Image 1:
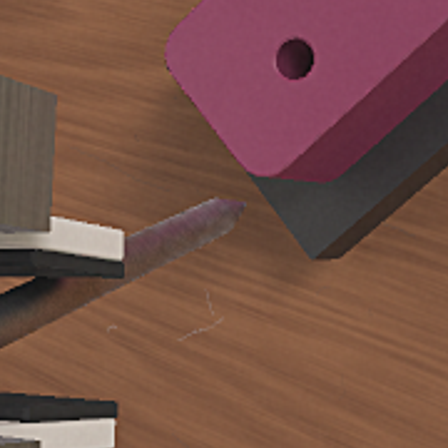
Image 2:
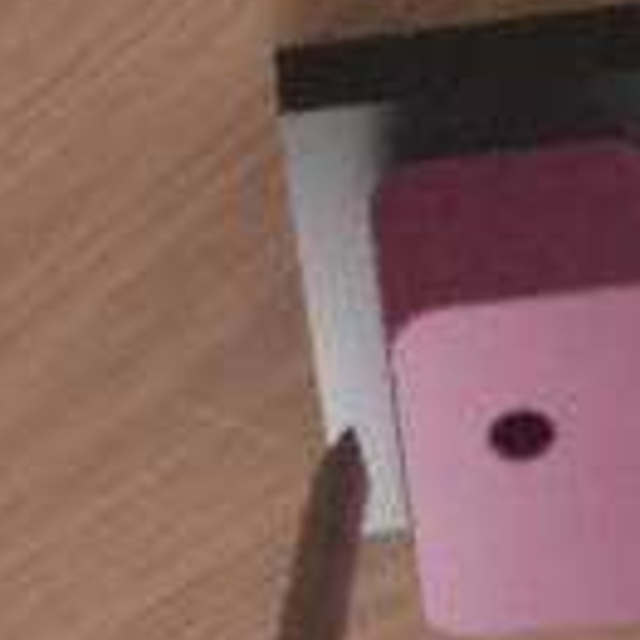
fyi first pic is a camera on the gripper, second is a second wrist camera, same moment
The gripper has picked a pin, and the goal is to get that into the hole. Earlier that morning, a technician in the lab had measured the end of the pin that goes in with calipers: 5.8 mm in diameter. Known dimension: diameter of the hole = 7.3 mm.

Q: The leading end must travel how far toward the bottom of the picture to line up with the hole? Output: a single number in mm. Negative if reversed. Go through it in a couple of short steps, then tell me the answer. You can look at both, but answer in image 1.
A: Leading end at (243, 204), hole at (293, 59)
Gap along the axis ≈ 15.0 mm
Pushed straight in, it lands at (281, 206)
Its miss has a component of 147.0 px toward the bottom of the picture
Scale that way ≈ 5.72 px/mm
Offset = 147.0 / 5.72 = 25.7 mm
So: -25.7
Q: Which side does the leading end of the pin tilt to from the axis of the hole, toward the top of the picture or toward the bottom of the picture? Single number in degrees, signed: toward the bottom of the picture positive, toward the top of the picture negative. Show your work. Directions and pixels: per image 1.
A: Leading end at (243, 204)
50 mm back along its center line: (62, 291)
If it were straight, that would be at (63, 197)
The difference has a component of 92.7 px toward the bottom of the picture
At about 7.99 px/mm, that's 92.7 / 7.99 = 11.6 mm
Its rear end leans asin(11.6 / 50) = 13° that way, so its leading end points toward the top of the picture
So: -13
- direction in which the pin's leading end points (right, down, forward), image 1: [0.57, -0.32, 0.76]
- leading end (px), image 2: (350, 428)
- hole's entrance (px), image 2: (521, 436)
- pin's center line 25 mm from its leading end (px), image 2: (319, 595)
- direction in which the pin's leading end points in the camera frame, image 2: [0.21, -0.39, 0.90]
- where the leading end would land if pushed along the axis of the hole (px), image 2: (340, 331)
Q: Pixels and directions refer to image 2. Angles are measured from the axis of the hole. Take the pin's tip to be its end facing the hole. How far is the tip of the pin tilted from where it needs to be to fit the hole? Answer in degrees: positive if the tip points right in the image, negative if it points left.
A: +9°
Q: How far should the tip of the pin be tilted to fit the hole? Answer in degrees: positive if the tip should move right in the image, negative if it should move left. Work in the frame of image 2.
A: -9°
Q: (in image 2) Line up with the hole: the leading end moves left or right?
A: right
